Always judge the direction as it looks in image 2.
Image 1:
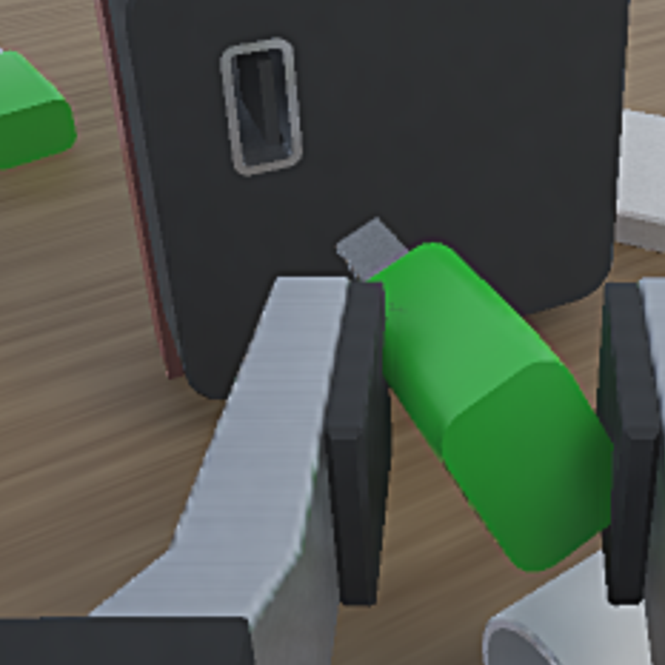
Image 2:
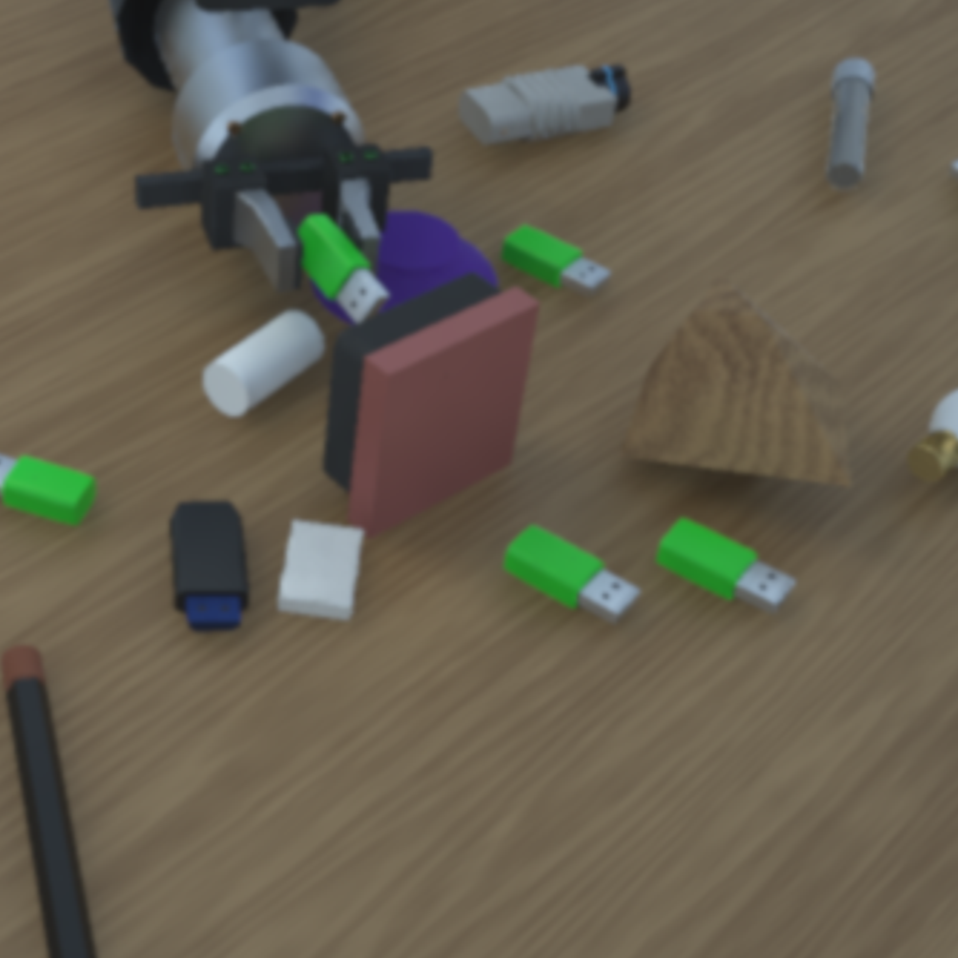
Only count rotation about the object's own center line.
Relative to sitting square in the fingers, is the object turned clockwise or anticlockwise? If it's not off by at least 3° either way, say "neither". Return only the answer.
clockwise
